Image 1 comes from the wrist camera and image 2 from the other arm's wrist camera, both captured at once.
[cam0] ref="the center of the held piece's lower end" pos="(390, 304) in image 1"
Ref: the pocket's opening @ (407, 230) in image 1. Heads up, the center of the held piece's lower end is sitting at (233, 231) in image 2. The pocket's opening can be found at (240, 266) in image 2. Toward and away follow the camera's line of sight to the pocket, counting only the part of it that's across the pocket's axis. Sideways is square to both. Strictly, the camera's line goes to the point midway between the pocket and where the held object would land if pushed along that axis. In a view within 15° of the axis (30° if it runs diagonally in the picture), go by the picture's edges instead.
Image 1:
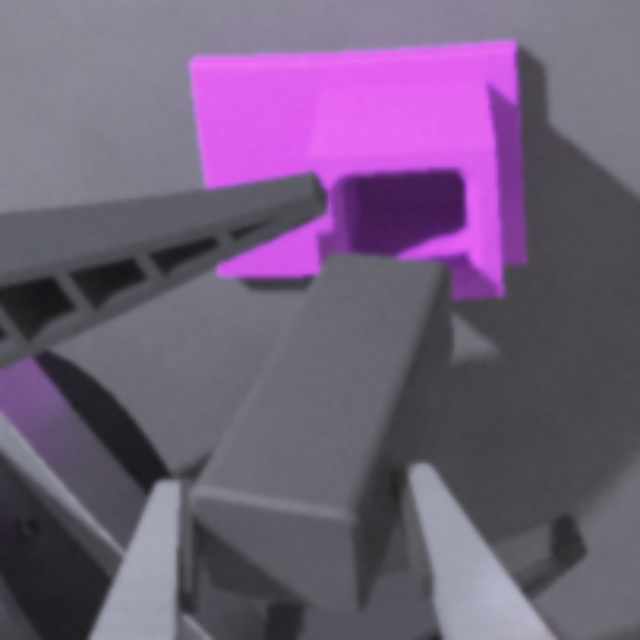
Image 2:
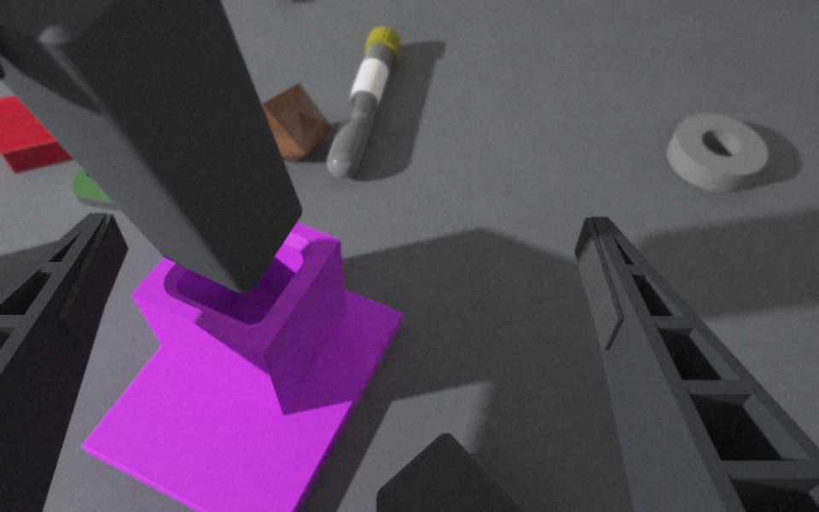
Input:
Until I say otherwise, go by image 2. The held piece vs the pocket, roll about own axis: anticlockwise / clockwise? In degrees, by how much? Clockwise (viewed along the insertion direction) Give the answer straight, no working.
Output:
1.9° clockwise
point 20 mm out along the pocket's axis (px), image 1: (406, 292)
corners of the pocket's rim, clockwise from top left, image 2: (227, 215), (308, 248), (254, 324), (167, 285)
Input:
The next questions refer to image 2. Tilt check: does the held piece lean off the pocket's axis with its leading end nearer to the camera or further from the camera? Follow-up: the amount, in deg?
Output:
7.7° further
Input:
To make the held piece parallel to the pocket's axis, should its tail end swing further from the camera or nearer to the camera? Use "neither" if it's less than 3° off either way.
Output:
further
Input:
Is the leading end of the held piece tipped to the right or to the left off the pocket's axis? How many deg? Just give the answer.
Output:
8.3° right
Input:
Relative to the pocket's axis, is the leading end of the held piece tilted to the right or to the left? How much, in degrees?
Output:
8.3° right
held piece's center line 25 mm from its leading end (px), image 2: (182, 151)
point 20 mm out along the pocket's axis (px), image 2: (220, 203)
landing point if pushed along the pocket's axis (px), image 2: (249, 283)
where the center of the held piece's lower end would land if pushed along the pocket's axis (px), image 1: (392, 251)
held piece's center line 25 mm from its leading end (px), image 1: (350, 396)
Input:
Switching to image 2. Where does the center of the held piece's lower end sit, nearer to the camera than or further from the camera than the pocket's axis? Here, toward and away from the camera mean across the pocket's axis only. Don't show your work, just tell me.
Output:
nearer
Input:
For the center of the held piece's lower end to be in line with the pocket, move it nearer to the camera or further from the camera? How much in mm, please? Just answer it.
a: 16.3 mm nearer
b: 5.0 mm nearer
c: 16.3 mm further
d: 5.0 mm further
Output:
d
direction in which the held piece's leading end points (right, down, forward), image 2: [0.04, 0.44, 0.90]
